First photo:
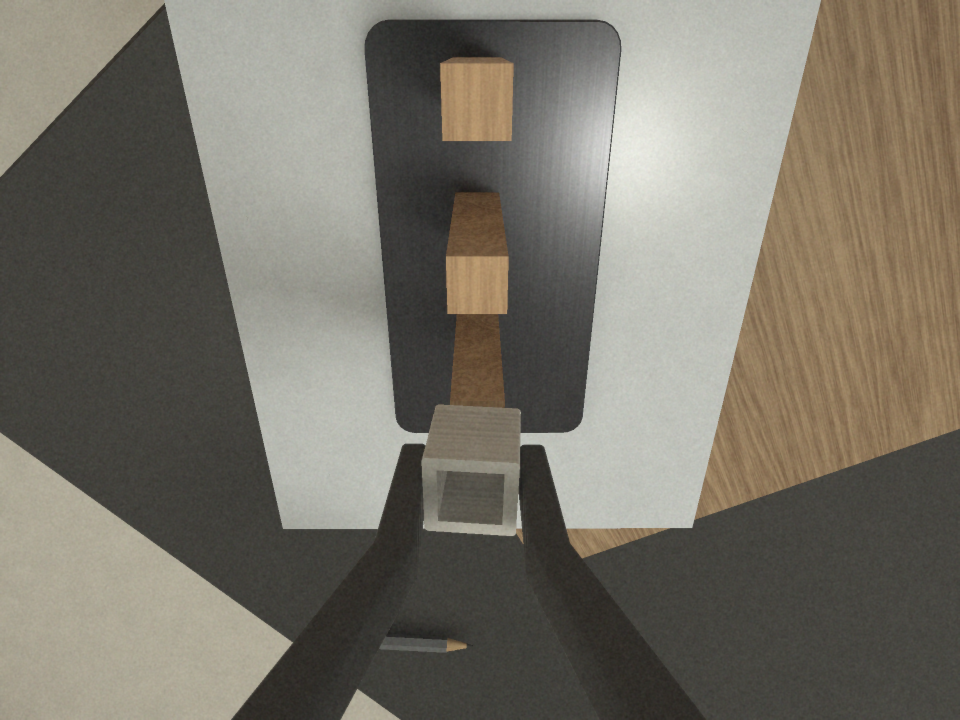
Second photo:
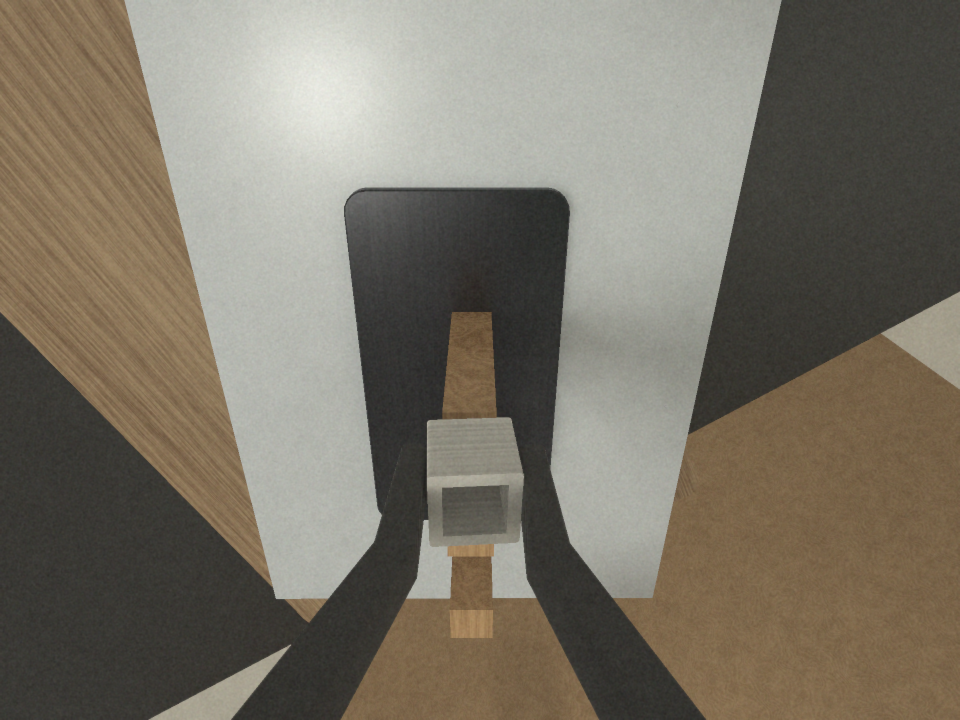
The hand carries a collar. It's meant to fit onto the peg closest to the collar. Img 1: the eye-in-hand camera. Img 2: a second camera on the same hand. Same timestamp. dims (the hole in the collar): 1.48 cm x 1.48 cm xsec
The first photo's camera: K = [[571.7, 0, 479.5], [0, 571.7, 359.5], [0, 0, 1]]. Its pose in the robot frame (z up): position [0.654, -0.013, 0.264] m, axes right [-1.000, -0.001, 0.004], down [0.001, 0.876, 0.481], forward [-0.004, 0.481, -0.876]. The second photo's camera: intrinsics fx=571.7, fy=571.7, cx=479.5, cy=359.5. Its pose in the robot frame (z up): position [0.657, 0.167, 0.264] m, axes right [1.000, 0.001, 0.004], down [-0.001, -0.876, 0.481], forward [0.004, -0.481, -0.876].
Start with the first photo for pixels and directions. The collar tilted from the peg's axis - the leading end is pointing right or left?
right
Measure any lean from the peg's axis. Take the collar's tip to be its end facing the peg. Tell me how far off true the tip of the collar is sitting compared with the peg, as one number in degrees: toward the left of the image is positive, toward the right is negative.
-4.3°
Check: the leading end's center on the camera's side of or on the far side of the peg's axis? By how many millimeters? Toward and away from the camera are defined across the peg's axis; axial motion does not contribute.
0 mm
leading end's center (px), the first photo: (477, 440)
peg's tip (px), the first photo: (477, 423)
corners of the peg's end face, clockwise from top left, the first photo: (450, 401), (504, 401), (503, 445), (451, 445)
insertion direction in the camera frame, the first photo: [0.00, -0.48, 0.88]
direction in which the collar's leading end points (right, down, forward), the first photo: [0.07, -0.47, 0.88]
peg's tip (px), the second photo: (469, 434)
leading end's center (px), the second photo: (469, 451)
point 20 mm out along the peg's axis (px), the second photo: (468, 484)
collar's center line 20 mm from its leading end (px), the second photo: (474, 506)
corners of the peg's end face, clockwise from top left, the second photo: (442, 412), (496, 412), (495, 455), (443, 455)
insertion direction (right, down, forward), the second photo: [0.00, -0.48, 0.88]
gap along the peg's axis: 7 mm
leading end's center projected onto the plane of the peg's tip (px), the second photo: (469, 434)
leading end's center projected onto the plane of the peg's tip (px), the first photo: (477, 423)
